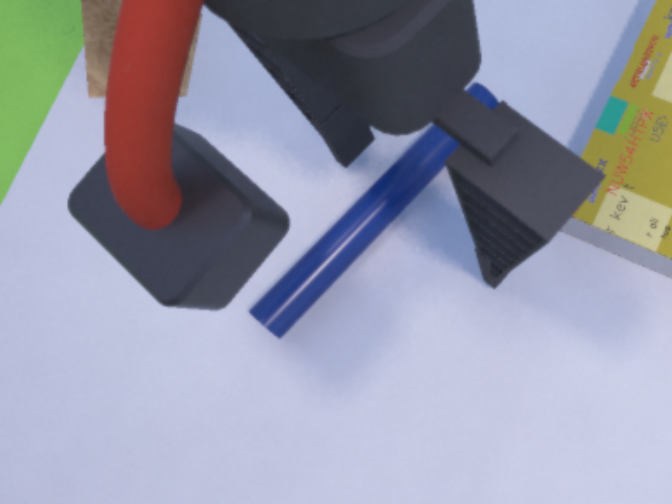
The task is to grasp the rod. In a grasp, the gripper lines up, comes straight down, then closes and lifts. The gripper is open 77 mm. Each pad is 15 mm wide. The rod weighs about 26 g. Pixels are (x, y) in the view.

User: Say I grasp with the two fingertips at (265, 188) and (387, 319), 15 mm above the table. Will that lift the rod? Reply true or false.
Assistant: false
